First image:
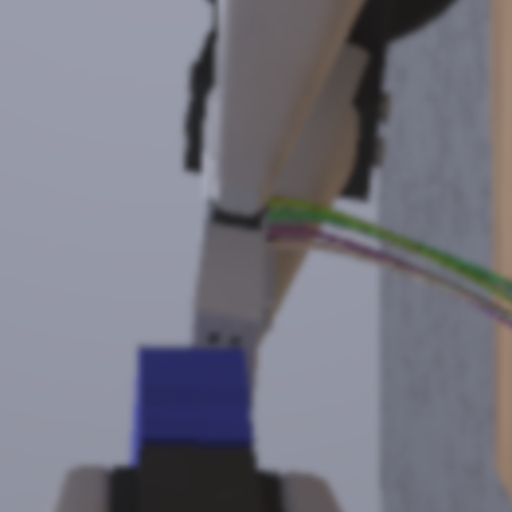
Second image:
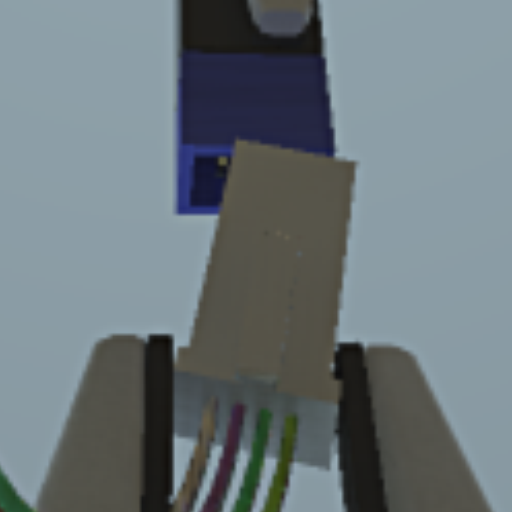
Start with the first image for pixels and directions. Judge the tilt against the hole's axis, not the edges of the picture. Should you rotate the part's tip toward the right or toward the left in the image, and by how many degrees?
Toward the right, 6°
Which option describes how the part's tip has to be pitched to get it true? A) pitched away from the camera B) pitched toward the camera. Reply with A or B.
A
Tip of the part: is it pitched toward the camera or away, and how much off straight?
Toward, 13°
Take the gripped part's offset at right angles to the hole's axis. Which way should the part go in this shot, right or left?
It should go left.
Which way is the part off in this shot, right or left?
It's off to the right.
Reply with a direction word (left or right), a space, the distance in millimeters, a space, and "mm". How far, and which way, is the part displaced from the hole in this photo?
right 3.6 mm
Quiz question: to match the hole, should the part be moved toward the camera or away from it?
Away from it
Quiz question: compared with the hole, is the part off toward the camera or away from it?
Toward it
